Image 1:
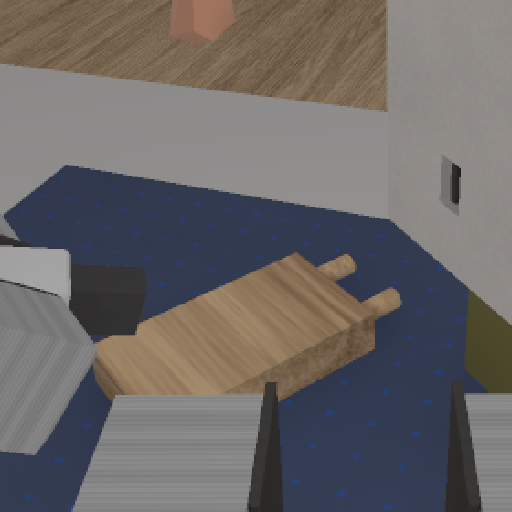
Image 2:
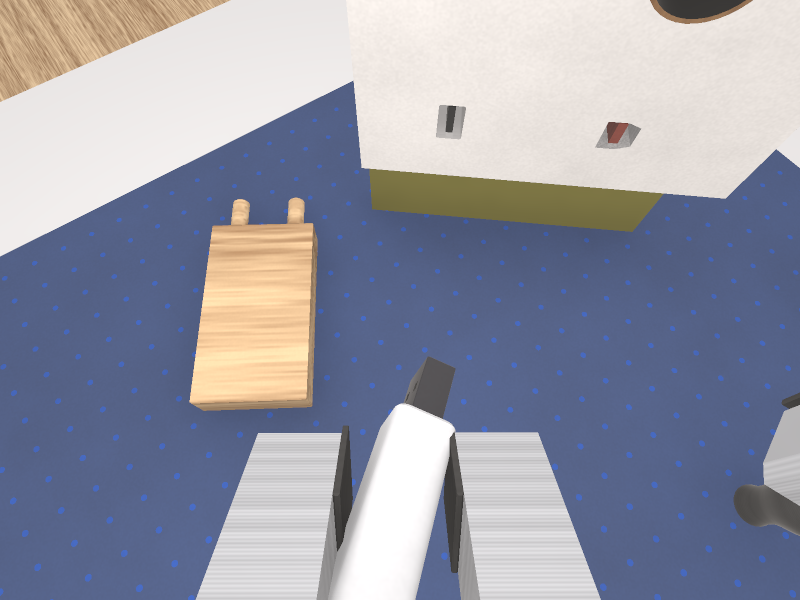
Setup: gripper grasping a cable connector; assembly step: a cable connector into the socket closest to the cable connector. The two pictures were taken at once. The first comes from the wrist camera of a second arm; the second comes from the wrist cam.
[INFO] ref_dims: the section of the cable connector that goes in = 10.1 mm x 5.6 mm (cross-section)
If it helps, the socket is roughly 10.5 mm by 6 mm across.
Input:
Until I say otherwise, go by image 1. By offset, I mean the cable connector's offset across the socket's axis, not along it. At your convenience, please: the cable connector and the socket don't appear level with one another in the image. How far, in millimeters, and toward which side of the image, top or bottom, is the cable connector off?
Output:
Toward the bottom, 1.6 mm
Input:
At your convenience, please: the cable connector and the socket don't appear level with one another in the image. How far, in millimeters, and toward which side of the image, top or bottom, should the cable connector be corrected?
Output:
Toward the top, 1.6 mm
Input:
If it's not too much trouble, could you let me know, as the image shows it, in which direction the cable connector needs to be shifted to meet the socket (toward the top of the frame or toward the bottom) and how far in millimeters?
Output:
Toward the top of the frame, 1.6 mm
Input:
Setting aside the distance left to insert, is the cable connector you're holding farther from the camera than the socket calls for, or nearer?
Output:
Farther
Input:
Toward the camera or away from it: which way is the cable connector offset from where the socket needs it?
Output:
Away
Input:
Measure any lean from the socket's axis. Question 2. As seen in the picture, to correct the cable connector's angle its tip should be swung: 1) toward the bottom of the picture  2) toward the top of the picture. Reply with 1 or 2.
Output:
2
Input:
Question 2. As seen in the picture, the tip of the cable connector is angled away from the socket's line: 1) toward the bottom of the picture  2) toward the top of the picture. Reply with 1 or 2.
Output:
1
